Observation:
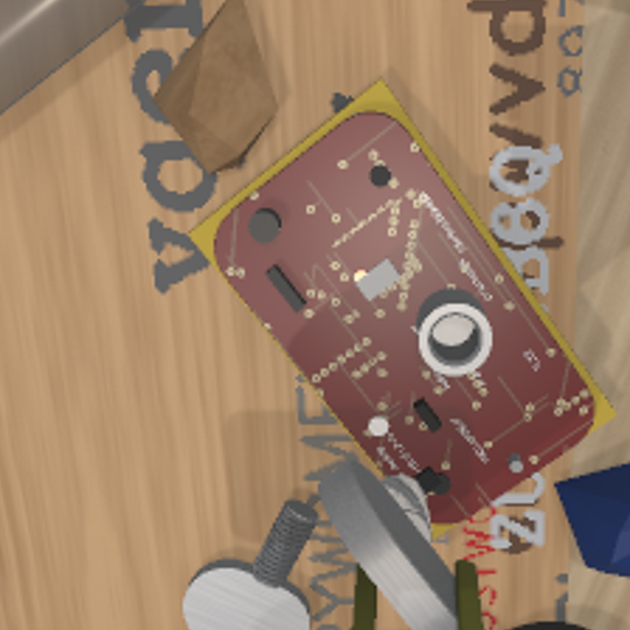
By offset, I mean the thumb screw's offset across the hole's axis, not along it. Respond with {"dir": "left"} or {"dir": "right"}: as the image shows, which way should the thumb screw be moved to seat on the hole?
{"dir": "right"}

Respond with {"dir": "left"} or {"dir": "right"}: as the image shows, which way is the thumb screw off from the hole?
{"dir": "left"}

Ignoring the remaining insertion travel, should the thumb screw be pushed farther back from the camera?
No.

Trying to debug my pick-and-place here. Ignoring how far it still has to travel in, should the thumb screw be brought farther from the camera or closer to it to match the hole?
Closer

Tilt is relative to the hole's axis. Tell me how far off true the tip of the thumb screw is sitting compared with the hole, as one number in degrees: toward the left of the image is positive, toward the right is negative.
2°

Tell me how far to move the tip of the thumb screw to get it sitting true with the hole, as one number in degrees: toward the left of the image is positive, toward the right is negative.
-2°

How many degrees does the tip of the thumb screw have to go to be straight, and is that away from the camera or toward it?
6°, toward the camera

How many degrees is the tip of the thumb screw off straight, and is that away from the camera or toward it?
6°, away from the camera

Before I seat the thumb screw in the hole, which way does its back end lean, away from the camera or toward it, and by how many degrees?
Toward the camera, by 6 degrees.
